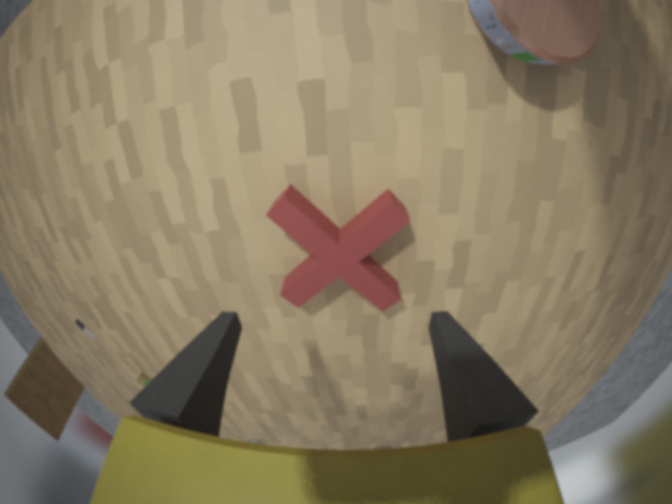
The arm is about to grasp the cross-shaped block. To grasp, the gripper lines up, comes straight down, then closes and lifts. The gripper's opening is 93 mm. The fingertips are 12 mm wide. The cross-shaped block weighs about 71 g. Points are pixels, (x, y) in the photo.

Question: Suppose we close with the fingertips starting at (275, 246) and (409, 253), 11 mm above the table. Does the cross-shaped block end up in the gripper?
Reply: Yes.
